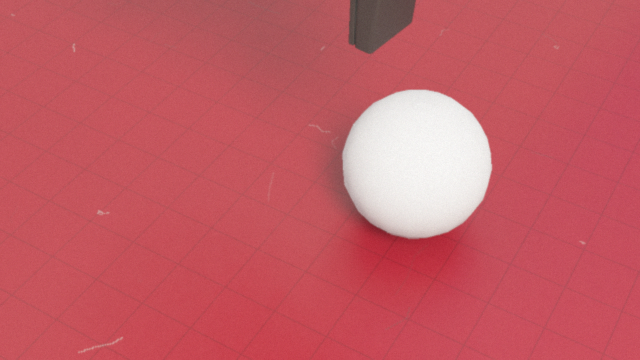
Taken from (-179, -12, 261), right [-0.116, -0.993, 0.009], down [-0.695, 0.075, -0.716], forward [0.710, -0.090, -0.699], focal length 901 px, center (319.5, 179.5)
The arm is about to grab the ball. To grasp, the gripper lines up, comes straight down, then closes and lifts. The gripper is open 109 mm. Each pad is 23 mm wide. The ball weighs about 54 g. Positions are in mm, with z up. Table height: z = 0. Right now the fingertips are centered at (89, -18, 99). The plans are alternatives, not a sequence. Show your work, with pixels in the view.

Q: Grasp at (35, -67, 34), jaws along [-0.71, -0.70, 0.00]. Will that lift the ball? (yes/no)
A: Open fingertips: (281, 140) and (538, 283)
Their height above the table: 34 mm
Way in: clear.
The fingers overlap it by 16 mm from their tips.
They only catch its edge, so the first finger pushes it aside.
Answer: no

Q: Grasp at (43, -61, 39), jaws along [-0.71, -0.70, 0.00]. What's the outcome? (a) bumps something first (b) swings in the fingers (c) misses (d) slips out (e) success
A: Open fingertips: (262, 119) and (513, 257)
Their height above the table: 39 mm
Way in: clear.
The fingers overlap it by 12 mm from their tips.
They meet a corner or a slope.
That's too steep for friction to hold.
Answer: d

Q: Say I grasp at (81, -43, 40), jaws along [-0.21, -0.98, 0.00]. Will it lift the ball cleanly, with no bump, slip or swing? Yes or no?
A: Open fingertips: (173, 103) and (459, 123)
Their height above the table: 40 mm
Way in: a finger hits the ball at (464, 121).
Answer: No

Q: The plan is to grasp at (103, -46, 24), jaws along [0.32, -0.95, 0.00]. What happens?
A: Open fingertips: (191, 147) and (432, 74)
Their height above the table: 24 mm
Way in: clear.
Between the pads: nothing. They close 10 mm to the side of it.
Answer: The fingers miss it, and close on air.
